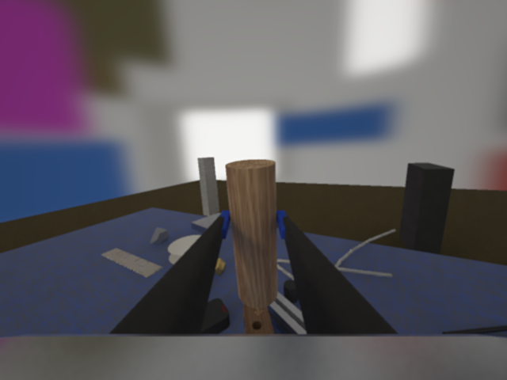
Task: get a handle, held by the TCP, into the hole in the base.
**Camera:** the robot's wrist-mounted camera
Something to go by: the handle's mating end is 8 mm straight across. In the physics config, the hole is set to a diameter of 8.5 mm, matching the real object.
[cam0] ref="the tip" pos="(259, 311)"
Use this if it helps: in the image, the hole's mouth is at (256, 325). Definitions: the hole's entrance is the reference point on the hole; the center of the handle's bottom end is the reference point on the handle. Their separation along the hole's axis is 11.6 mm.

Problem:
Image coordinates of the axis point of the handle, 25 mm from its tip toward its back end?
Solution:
(257, 289)
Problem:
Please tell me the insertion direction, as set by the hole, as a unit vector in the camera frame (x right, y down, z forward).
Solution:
[0.05, 0.98, 0.21]
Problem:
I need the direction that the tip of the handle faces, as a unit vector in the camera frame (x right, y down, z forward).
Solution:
[0.06, 0.94, 0.32]
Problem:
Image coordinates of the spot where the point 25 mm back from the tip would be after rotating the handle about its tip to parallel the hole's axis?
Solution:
(258, 286)
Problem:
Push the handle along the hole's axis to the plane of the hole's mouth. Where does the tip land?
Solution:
(259, 322)
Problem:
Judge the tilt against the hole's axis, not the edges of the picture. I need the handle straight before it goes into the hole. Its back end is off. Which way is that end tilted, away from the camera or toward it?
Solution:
Toward the camera.
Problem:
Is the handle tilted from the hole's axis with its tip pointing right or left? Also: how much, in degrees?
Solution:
0.5 degrees right
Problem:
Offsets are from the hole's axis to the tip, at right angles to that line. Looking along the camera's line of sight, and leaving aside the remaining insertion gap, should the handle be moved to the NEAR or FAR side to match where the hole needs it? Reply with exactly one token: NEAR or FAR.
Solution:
NEAR
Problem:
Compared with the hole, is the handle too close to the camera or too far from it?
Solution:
Too far
